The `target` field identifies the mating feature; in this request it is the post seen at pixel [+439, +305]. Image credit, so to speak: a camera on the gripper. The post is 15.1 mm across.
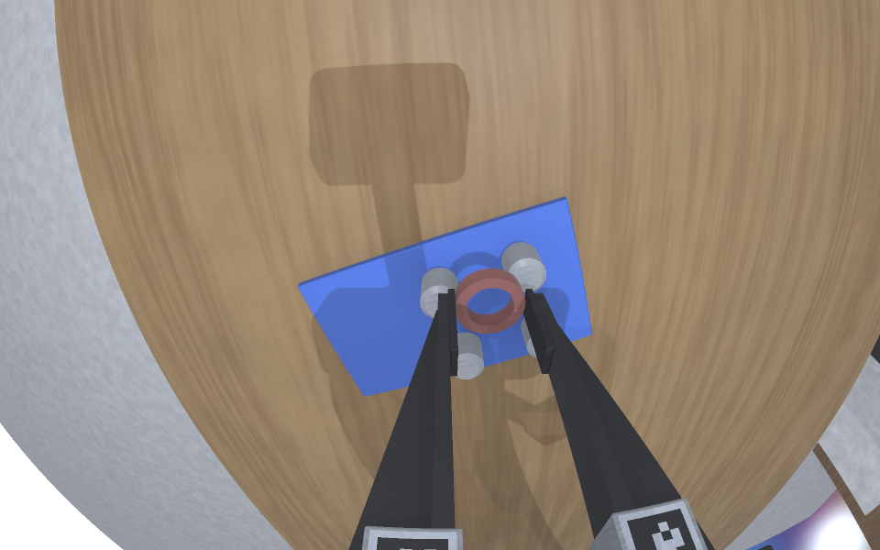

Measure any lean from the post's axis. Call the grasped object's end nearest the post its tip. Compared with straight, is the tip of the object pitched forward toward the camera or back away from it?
The tip is pitched forward toward the camera.
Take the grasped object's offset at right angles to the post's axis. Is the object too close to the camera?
Yes.
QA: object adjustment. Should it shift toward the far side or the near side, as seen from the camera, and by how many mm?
Far side, 3.3 mm
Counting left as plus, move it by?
18.1 mm
